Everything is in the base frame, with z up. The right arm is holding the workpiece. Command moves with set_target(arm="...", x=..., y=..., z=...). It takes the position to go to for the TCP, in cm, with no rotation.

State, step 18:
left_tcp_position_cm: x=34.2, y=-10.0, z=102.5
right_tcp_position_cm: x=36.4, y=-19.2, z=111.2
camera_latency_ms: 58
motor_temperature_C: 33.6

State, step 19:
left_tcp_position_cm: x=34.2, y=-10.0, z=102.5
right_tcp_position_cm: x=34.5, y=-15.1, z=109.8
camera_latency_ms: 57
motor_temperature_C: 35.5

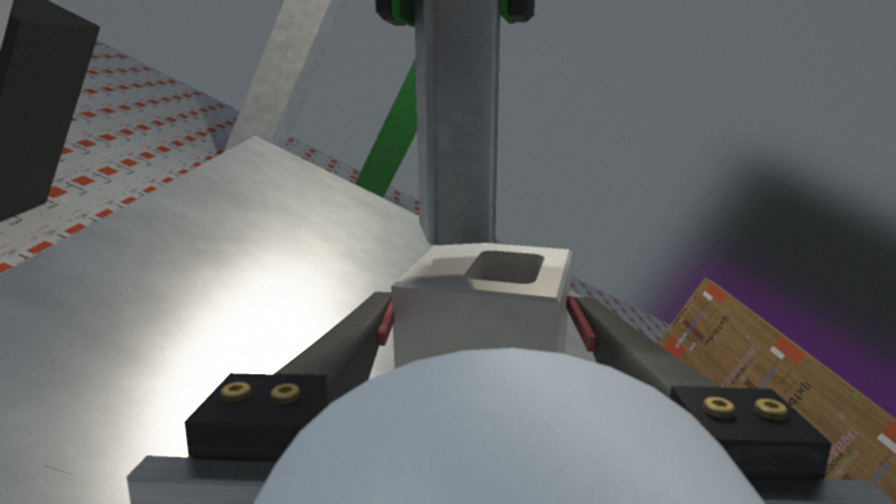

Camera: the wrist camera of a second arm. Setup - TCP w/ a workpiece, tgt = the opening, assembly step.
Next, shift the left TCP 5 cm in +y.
set_target(arm="left", x=34.2, y=-5.0, z=102.5)
